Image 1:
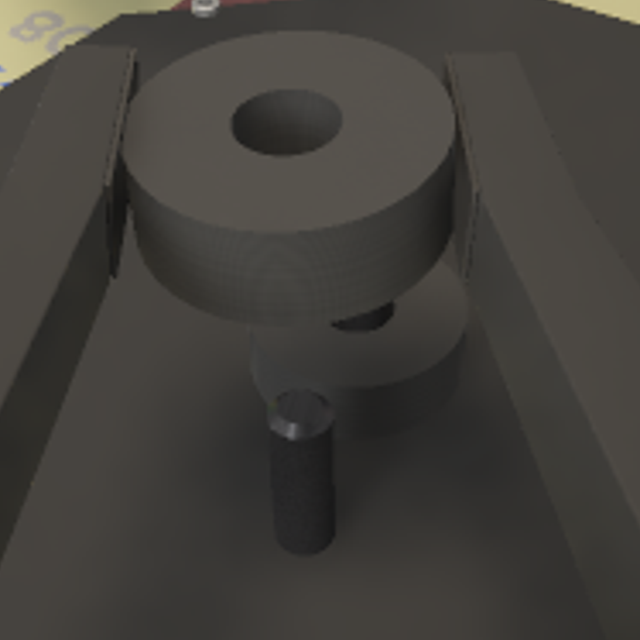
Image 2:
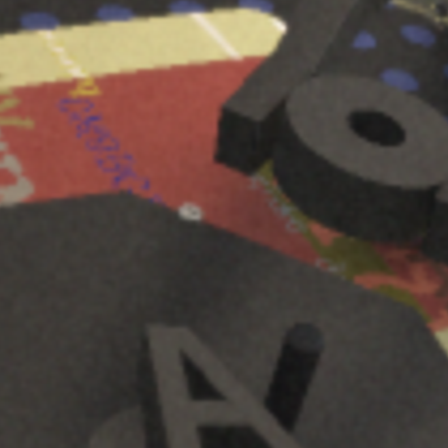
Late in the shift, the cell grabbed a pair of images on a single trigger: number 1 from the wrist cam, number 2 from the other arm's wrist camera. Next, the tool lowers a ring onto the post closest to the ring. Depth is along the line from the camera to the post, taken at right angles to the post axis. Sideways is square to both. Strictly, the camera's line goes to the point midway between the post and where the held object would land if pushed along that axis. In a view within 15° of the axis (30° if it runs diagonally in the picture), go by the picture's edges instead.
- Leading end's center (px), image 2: (357, 183)

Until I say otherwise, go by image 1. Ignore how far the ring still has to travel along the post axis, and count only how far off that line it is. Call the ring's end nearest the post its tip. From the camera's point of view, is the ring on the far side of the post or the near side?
The near side

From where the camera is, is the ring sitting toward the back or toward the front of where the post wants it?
front

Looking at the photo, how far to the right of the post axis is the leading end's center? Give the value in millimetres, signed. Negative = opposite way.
0.2
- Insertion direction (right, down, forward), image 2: [-0.03, 0.71, 0.70]
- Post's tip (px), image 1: (299, 407)
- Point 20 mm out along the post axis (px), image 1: (295, 300)
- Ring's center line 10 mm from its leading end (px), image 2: (372, 140)
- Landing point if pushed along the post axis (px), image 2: (313, 323)
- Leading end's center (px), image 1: (294, 216)

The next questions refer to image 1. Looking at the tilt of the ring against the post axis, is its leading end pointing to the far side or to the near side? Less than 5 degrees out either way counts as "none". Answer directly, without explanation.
none
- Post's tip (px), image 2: (307, 332)
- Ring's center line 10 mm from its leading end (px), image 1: (288, 144)
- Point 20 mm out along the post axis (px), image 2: (331, 259)
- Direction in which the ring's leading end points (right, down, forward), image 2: [-0.05, 0.70, 0.71]
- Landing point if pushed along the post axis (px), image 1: (302, 426)
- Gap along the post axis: 36.5 mm

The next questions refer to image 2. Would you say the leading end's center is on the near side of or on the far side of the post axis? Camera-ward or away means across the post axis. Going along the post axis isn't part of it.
Far side

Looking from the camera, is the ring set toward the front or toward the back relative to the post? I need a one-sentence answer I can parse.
It is set toward the back.
